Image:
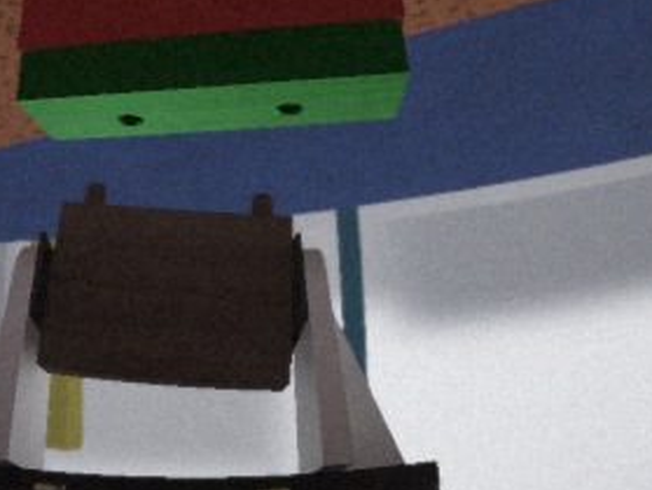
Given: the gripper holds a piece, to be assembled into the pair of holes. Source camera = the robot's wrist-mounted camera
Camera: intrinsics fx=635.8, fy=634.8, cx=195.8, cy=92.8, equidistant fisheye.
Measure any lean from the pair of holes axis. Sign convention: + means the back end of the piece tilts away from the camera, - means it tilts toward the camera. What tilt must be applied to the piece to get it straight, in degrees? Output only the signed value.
+10

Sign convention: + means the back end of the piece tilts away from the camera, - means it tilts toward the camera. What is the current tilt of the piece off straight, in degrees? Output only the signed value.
-10

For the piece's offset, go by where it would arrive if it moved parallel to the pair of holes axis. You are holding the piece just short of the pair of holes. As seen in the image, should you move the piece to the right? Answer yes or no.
Yes

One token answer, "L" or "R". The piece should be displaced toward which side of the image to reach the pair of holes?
R

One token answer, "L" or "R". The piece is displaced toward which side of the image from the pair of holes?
L

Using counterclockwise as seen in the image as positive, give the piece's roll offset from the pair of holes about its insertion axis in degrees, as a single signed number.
-9

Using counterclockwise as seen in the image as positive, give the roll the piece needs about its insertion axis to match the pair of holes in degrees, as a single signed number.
9

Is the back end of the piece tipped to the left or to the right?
left

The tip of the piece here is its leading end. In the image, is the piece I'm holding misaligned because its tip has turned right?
Yes
